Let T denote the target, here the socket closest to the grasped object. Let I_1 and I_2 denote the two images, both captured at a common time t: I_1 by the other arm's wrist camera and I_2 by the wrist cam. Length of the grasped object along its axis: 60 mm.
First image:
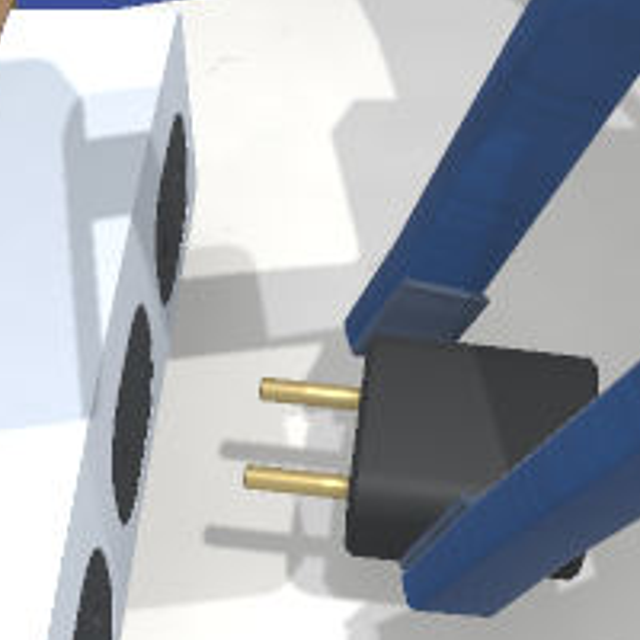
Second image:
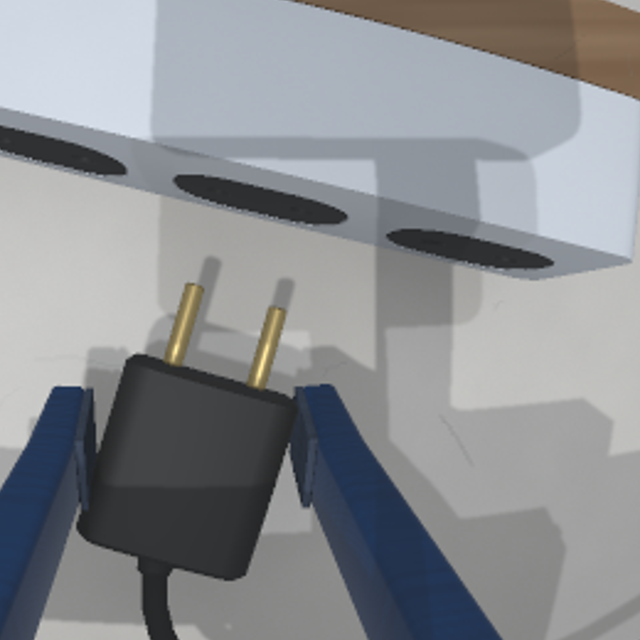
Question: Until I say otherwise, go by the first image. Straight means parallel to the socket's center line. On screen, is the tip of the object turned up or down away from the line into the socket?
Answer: up
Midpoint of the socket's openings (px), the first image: [134, 414]
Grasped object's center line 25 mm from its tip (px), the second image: [205, 405]
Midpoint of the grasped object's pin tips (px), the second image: [237, 296]
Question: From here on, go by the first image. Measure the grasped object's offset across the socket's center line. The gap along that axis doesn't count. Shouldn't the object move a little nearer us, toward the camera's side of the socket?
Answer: Yes
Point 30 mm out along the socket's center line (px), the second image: [228, 335]
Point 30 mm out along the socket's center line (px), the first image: [302, 425]
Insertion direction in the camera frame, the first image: [-1.00, -0.07, 0.06]
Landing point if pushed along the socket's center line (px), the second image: [258, 204]
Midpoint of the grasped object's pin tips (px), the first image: [253, 431]
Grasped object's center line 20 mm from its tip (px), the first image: [364, 443]
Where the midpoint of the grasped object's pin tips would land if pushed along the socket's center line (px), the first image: [136, 424]
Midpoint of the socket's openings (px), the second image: [259, 202]
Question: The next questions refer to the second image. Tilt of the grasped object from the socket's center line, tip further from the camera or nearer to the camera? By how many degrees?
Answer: 0.1° nearer
